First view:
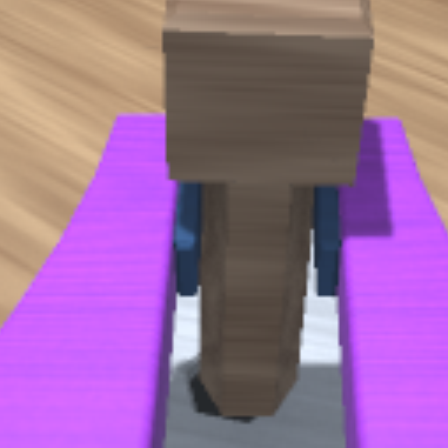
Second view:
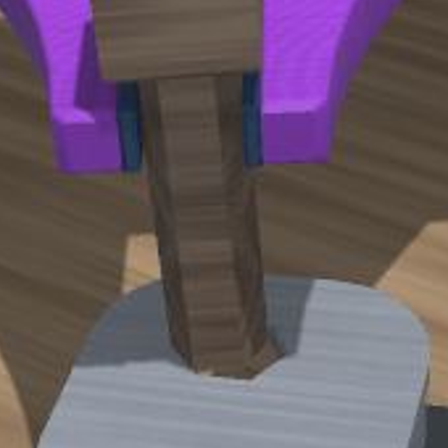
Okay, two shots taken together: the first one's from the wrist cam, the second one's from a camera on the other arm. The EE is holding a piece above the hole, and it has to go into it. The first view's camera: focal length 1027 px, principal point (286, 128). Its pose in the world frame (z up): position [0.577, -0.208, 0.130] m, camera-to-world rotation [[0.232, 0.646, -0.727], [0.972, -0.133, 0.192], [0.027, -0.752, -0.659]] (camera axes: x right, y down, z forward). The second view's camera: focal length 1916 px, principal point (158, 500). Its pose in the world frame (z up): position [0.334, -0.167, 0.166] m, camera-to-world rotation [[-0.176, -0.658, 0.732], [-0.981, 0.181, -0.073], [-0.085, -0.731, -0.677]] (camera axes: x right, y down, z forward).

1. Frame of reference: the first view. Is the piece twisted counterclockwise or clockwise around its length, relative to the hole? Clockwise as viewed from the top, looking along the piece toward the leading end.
Counterclockwise

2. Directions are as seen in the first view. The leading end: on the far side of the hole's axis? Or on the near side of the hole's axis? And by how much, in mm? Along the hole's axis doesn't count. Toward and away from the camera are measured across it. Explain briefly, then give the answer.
The first view: leading end at (248, 379), hole at (233, 377)
The second view: leading end at (219, 343), hole at (234, 347)
Let g be the gap along the axis, d the offset away from the first view's camera, and s the offset to the right in the first view
s ≈ 1.7 mm
In the first view it looks -0.2 mm out along the axis: 0.58 g + 0.82 d - 0.01 s = -0.2
In the second view it looks 0.6 mm out along the axis: 0.78 g - 0.62 d + 0.02 s = 0.6
Solving: g = 0.4 mm, d = -0.5 mm
=> Near side, 0.5 mm

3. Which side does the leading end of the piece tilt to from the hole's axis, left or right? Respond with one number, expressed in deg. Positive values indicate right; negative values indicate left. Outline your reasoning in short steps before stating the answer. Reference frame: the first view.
Leading end at (248, 379)
50 mm back along its center line: (266, 33)
If it were straight, that would be at (250, 31)
The difference has a component of 16.0 px right
At about 11.79 px/mm, that's 16.0 / 11.79 = 1.4 mm
Its top leans asin(1.4 / 50) = 2° that way, so its leading end points left
=> -2

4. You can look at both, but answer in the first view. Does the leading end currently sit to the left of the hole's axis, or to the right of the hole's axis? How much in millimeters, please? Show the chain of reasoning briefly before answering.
Leading end at (248, 379), hole at (233, 377)
Gap along the axis ≈ 0.3 mm
Pushed straight in, it lands at (248, 381)
Its miss has a component of 14.6 px right
Scale that way ≈ 8.53 px/mm
Offset = 14.6 / 8.53 = 1.7 mm
=> Right, 1.7 mm

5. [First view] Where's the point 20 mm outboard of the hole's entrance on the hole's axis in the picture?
(232, 264)

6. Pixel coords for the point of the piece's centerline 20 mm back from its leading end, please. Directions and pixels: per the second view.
(203, 199)

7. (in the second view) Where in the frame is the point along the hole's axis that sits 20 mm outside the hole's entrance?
(224, 202)

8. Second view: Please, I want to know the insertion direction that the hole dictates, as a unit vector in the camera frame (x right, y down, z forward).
[0.08, 0.73, 0.68]

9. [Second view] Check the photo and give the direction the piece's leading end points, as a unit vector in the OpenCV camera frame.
[0.11, 0.73, 0.67]

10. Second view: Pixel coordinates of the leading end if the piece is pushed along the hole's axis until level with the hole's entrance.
(220, 345)
